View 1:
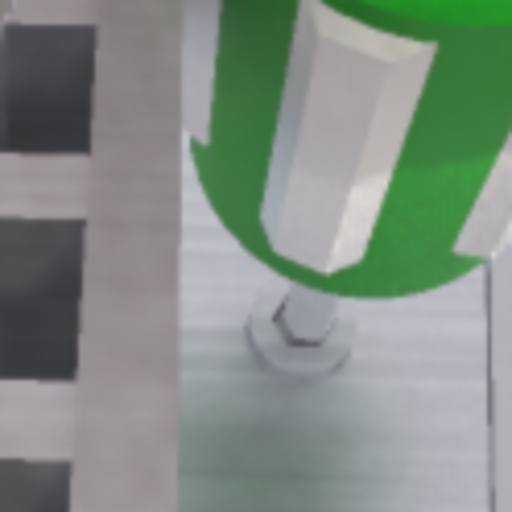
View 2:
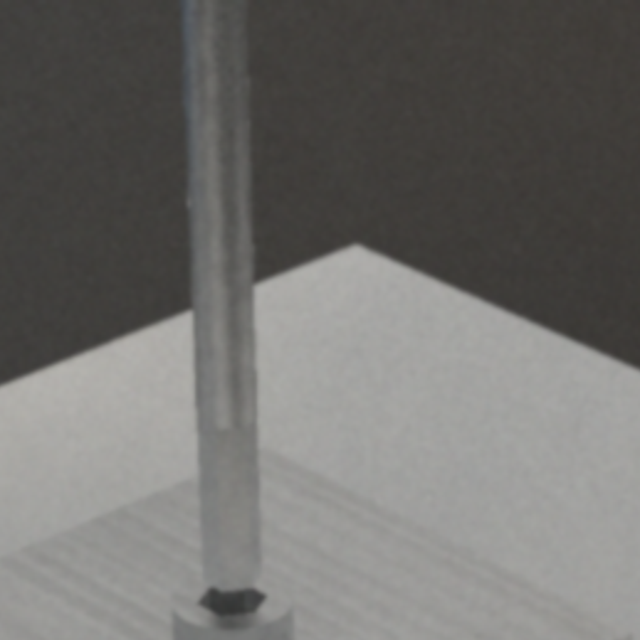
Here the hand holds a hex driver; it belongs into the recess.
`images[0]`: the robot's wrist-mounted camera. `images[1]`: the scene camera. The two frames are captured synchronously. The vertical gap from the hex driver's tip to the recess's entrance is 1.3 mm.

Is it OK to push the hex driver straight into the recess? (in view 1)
Yes. It's lined up and straight, so slide it straight in.
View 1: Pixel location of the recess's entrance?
(303, 319)
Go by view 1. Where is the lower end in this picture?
(309, 317)
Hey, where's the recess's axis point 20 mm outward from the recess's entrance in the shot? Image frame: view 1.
(327, 240)
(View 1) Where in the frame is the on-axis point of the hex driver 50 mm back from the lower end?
(385, 61)
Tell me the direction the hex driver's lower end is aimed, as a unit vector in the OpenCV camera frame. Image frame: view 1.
[0.08, 0.32, 0.94]
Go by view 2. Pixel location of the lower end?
(232, 580)
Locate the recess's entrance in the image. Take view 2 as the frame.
(232, 599)
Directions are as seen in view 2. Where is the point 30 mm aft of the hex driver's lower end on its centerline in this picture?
(215, 63)
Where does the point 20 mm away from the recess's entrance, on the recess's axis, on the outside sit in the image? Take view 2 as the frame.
(221, 264)
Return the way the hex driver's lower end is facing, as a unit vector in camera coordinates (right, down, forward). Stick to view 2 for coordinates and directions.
[0.10, 0.86, 0.50]
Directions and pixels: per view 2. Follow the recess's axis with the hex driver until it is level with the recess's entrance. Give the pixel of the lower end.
(233, 602)
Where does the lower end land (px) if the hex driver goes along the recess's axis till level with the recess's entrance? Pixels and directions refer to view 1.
(307, 322)
